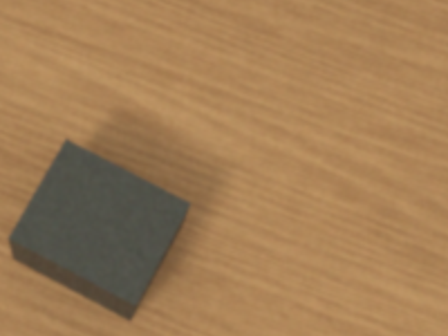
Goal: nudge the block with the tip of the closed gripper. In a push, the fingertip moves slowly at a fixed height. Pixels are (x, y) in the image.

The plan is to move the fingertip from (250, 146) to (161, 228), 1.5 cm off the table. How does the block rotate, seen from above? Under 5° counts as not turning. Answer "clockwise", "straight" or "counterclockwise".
clockwise
